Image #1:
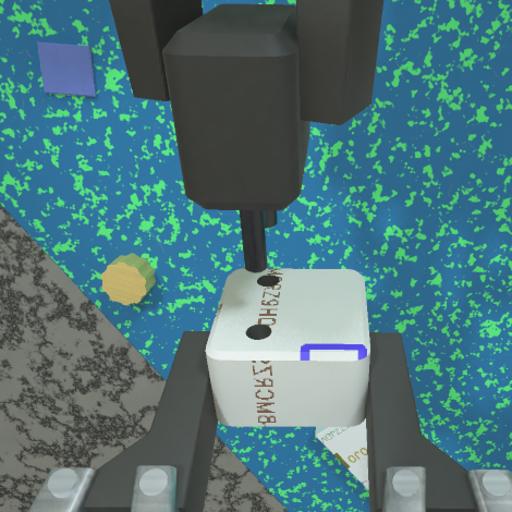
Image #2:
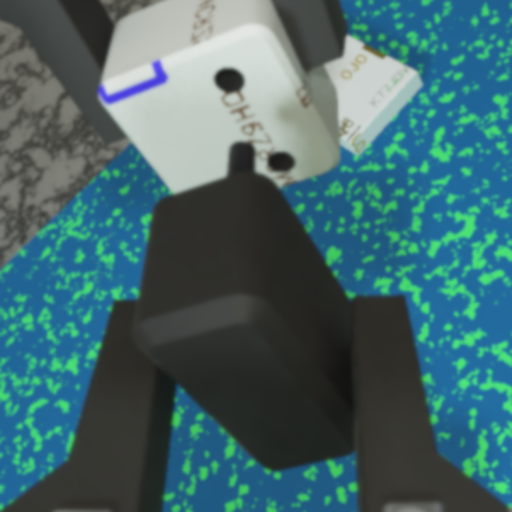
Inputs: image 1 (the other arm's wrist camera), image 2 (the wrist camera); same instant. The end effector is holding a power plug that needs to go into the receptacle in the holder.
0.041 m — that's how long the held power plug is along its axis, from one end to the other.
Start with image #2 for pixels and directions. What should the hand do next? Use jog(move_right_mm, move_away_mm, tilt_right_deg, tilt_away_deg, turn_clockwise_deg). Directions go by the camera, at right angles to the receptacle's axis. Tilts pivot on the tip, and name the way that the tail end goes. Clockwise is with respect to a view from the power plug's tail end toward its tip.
jog(-2.6, -4.6, 0, 0, -1)
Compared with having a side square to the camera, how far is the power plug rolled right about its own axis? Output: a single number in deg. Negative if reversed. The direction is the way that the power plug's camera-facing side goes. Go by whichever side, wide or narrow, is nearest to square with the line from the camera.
-27
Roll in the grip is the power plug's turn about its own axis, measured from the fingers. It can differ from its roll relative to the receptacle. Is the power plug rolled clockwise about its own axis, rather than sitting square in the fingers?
no
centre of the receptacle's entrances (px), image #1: (263, 304)
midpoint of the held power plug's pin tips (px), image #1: (262, 245)
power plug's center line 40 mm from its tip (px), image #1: (245, 26)
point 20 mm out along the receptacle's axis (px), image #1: (256, 217)
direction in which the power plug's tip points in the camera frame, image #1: [-0.01, 0.81, 0.59]
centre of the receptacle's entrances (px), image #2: (256, 123)
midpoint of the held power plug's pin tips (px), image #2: (269, 190)
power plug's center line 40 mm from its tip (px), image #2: (260, 397)
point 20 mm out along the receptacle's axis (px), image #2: (251, 206)
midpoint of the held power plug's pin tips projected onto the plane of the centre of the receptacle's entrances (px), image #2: (270, 145)
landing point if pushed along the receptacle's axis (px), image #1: (266, 290)
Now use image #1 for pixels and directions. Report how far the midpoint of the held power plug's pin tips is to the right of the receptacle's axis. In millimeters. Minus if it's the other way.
0.7
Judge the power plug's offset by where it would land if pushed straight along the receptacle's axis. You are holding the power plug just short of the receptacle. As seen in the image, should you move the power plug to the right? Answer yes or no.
No
